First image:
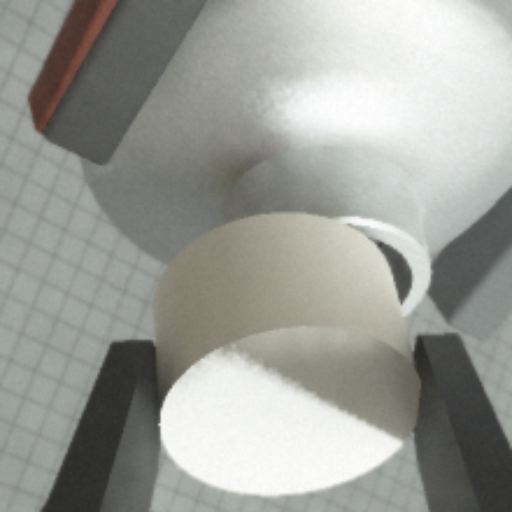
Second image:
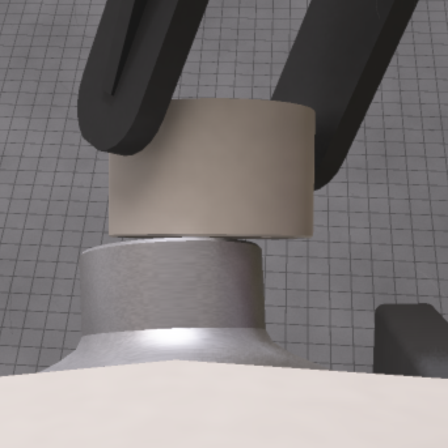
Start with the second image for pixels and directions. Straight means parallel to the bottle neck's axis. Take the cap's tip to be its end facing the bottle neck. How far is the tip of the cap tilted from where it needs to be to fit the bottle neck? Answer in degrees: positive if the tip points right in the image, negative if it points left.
-2.9°
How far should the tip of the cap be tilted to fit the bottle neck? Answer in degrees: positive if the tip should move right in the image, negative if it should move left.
+2.9°
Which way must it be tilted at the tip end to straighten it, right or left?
right
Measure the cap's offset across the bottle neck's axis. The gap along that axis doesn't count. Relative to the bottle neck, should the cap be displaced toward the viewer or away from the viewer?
Toward the viewer
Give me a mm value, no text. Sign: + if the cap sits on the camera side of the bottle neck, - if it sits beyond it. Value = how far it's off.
-4.1
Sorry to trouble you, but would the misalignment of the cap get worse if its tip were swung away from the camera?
Yes
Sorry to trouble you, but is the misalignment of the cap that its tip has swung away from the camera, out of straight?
Yes
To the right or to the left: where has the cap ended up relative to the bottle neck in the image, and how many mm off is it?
To the right, 6.3 mm
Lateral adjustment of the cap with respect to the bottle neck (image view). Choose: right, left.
Left
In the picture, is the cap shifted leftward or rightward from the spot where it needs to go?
It's shifted rightward.
